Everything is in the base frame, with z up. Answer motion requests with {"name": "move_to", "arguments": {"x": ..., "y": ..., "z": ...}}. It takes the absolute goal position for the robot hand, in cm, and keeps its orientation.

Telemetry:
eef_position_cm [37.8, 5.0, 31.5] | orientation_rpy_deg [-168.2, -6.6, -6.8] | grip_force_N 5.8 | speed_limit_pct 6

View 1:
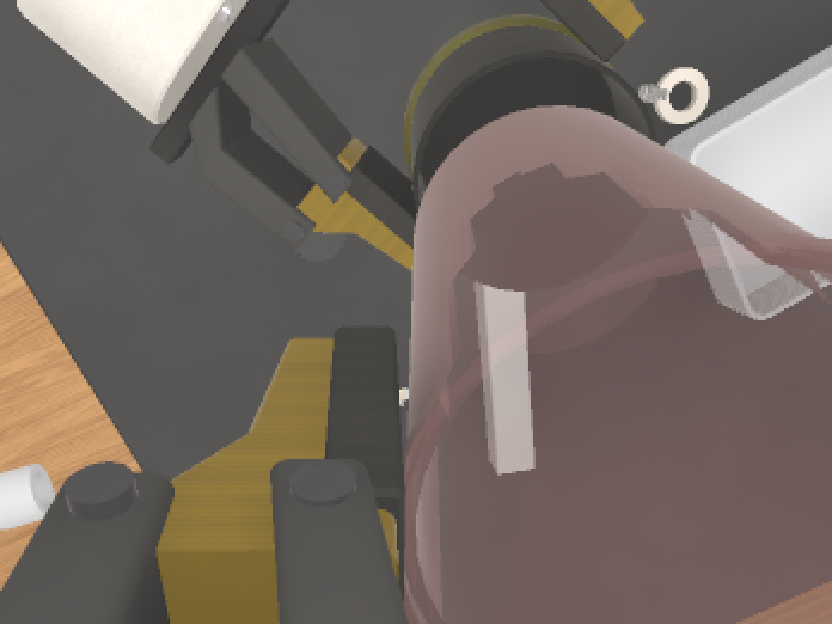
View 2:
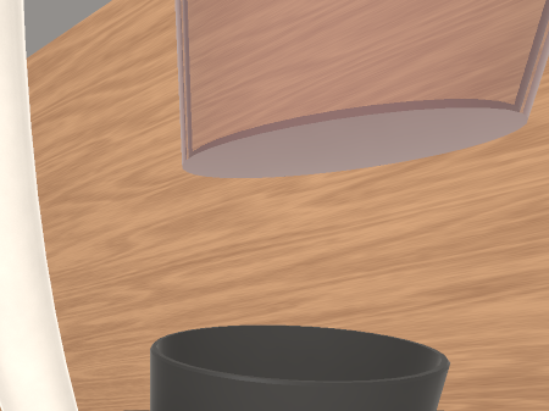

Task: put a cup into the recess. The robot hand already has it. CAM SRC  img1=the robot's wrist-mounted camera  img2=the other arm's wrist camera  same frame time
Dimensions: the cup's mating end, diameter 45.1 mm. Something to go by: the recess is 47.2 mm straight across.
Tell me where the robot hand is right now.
[37.8, 5.0, 31.5]
